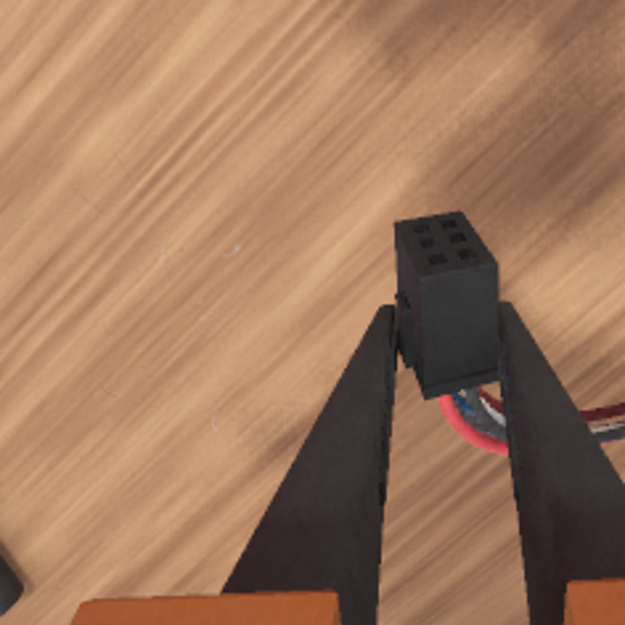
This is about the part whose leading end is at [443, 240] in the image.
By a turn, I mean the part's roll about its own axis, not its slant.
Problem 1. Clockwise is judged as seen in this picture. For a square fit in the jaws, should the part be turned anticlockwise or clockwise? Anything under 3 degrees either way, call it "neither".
Clockwise
